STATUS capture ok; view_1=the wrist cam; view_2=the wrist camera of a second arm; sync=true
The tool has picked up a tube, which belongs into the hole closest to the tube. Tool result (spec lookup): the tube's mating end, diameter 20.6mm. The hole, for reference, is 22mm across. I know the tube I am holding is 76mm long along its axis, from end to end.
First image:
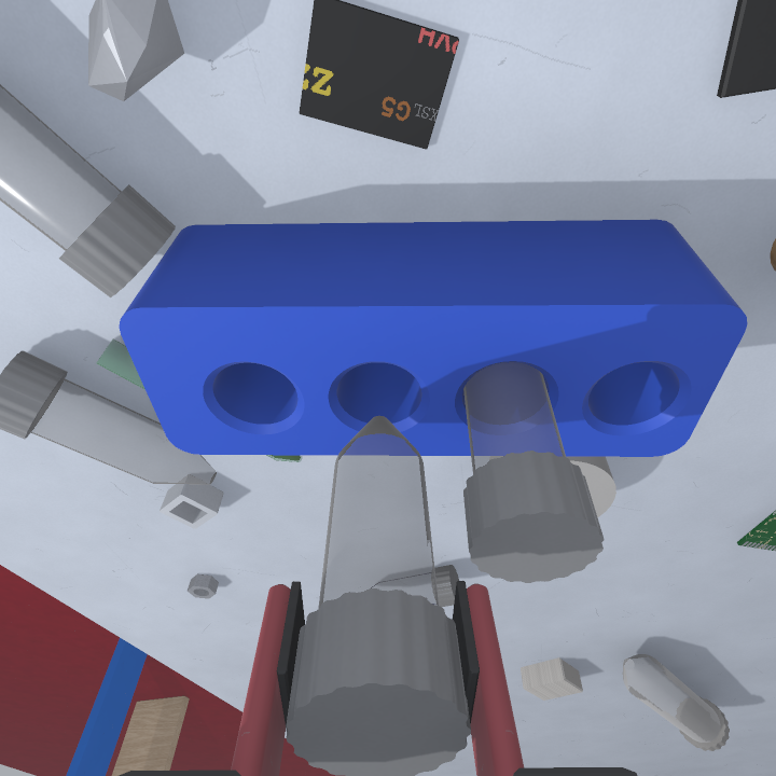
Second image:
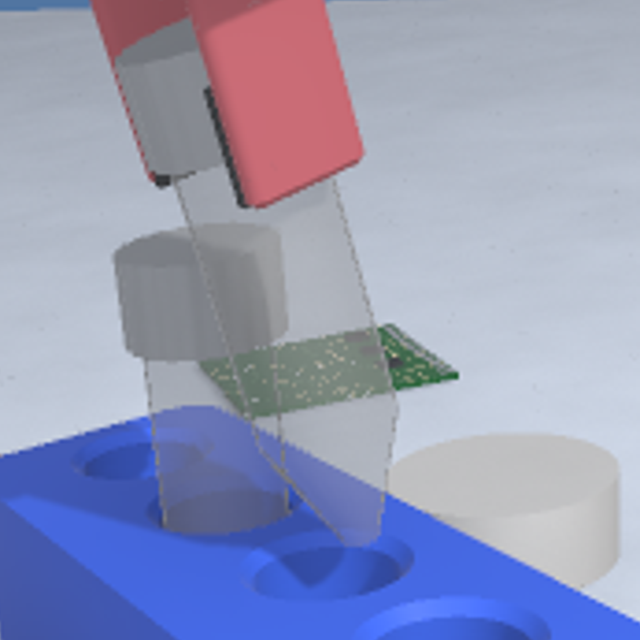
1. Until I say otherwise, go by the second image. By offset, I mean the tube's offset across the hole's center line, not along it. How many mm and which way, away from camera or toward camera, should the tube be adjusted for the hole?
3.1 mm toward the camera.
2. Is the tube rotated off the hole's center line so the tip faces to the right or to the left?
right
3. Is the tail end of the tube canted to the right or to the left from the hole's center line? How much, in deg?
11.1 deg left
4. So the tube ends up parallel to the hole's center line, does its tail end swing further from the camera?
yes
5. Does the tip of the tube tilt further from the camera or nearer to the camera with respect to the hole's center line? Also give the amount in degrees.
3.3 deg further
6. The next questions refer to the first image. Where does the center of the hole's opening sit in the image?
(379, 400)
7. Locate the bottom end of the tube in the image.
(379, 423)
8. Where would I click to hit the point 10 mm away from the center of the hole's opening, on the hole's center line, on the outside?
(377, 429)
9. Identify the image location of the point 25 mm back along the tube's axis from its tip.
(379, 488)
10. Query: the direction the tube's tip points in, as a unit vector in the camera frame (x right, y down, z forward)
[-0.01, -0.52, 0.86]
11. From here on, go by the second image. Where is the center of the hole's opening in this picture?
(325, 563)
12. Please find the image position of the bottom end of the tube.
(361, 538)
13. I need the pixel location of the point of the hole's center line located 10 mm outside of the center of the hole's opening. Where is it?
(319, 500)
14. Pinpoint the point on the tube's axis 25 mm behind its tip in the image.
(315, 385)
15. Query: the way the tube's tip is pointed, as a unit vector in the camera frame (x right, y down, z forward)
[0.33, 0.83, 0.45]
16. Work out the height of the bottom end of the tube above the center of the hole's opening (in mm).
2.2
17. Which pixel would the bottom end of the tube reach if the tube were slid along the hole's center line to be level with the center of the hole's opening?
(362, 552)
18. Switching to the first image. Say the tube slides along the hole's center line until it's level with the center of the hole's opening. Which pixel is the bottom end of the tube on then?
(379, 418)
